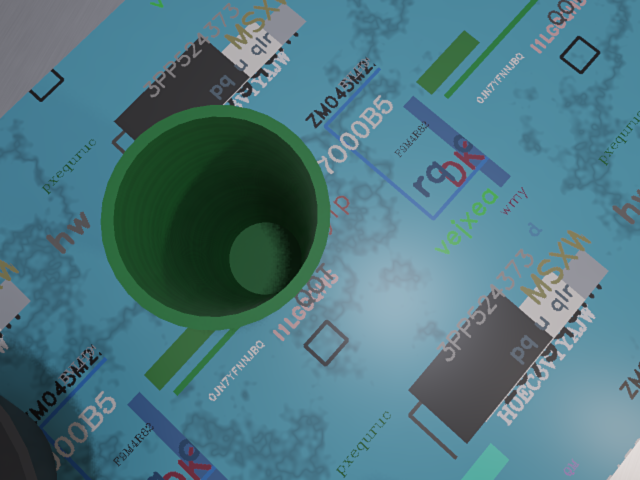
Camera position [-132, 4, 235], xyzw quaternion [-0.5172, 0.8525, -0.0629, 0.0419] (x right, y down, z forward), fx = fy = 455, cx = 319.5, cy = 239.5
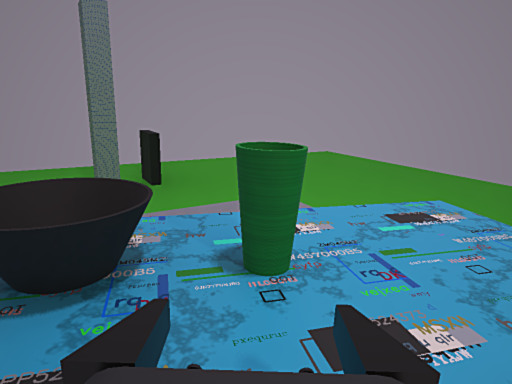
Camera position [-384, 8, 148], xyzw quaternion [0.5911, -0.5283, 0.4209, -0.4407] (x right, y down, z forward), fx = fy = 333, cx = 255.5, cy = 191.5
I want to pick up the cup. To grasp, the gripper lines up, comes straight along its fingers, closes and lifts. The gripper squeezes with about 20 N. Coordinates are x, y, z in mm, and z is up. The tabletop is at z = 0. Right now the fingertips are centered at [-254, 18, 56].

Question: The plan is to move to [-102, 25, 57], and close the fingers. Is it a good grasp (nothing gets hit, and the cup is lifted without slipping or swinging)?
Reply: Yes
